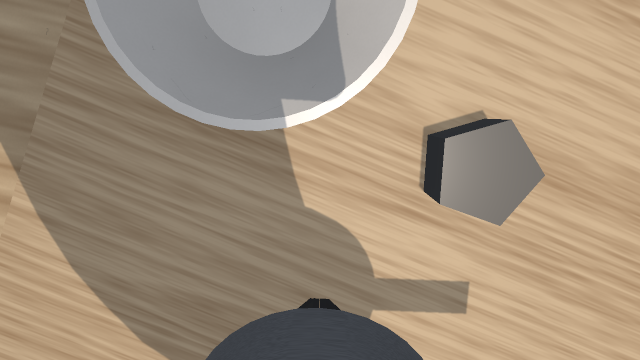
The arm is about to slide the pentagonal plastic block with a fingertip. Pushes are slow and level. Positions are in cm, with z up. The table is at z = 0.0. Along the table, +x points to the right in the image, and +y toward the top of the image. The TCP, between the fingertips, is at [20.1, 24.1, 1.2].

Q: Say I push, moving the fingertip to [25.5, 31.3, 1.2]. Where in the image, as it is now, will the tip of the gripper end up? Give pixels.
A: [462, 127]

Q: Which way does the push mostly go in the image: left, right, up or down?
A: up

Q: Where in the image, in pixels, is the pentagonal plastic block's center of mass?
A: [475, 168]

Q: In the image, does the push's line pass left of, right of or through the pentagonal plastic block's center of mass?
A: Left of it

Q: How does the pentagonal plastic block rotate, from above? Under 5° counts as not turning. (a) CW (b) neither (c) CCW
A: a
